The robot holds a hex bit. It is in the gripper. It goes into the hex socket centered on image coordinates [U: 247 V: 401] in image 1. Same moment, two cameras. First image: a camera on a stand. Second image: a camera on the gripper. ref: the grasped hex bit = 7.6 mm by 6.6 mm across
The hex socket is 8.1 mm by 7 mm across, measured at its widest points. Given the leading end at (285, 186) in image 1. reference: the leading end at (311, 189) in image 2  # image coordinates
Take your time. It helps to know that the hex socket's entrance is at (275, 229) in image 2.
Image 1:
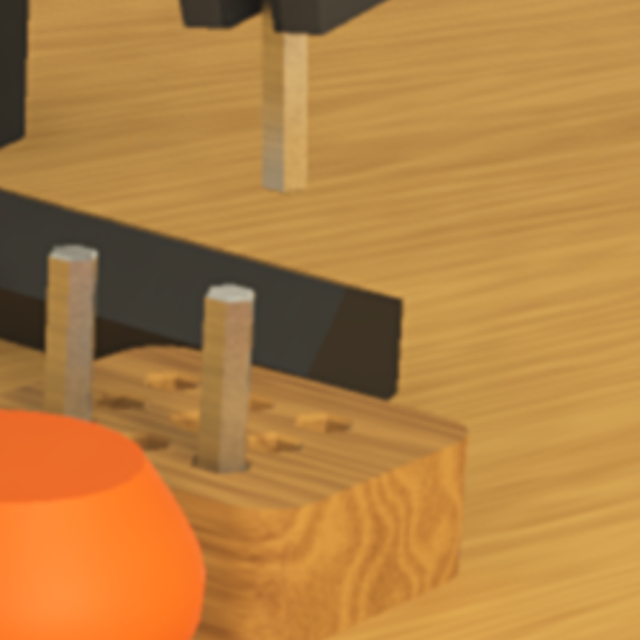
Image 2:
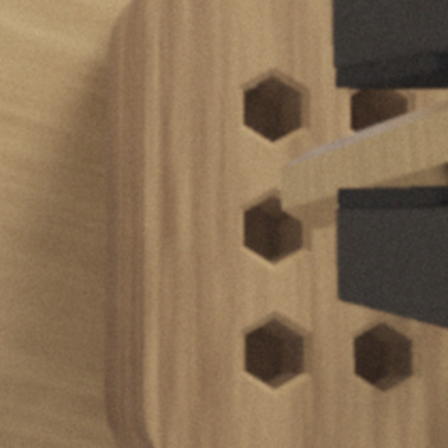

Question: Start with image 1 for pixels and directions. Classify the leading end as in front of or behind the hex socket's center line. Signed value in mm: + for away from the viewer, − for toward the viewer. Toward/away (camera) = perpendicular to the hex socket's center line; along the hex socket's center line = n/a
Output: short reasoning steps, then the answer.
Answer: Image 1: leading end at (285, 186), hex socket at (247, 401)
Image 2: leading end at (311, 189), hex socket at (275, 229)
Let g be the gap along the axis, d the offset away from image 1's camera, and s the offset to the right in image 1
s ≈ 4.0 mm
In image 1 it looks 32.5 mm out along the axis: 0.95 g + 0.31 d = 32.5
In image 2 it looks 4.4 mm out along the axis: 0.32 g - 0.91 d - 0.25 s = 4.4
Solving: g = 32.4 mm, d = 5.5 mm
Final answer: +5.5
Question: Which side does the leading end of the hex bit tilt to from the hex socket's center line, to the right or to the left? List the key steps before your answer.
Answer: Leading end at (285, 186)
20 mm back along its center line: (285, 58)
If it were straight, that would be at (292, 55)
The difference has a component of 6.8 px to the left
At about 6.77 px/mm, that's 6.8 / 6.77 = 1.0 mm
Its tail end leans asin(1.0 / 20) = 3° that way, so its leading end points to the right
Final answer: Right
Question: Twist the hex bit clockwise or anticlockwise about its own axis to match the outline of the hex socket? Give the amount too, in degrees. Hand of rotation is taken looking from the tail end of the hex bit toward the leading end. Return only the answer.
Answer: 3° clockwise
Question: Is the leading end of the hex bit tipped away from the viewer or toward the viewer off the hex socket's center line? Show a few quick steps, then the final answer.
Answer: Leading end at (285, 186)
20 mm back along its center line: (285, 58)
If it were straight, that would be at (292, 55)
The difference has a component of 2.6 px toward the viewer
At about 1.56 px/mm, that's 2.6 / 1.56 = 1.7 mm
Its tail end leans asin(1.7 / 20) = 5° that way, so its leading end points away from the viewer
Final answer: Away
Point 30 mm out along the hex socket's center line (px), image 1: (257, 210)
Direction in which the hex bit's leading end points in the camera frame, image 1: [-0.01, 0.92, 0.39]
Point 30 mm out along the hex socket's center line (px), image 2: (371, 197)
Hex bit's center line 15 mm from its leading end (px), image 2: (386, 166)
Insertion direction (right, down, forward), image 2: [-0.10, 0.15, 0.98]
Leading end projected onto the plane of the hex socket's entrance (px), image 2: (218, 225)
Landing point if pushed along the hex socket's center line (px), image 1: (274, 392)
